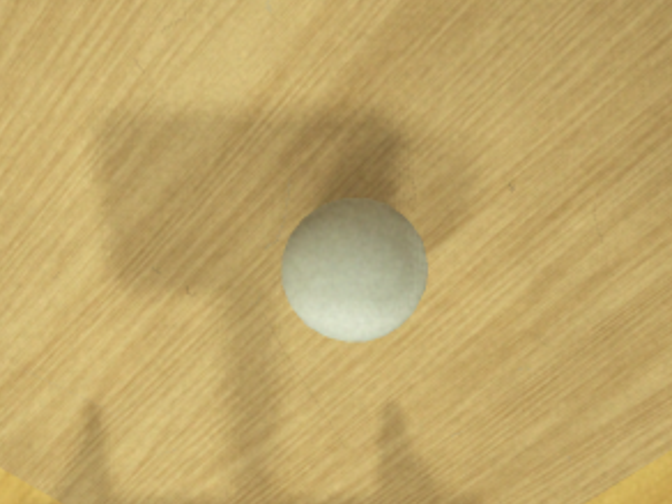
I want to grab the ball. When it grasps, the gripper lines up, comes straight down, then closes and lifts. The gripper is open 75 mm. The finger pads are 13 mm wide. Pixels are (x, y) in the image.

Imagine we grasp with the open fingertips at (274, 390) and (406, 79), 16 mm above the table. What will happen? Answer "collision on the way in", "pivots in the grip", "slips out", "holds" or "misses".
holds
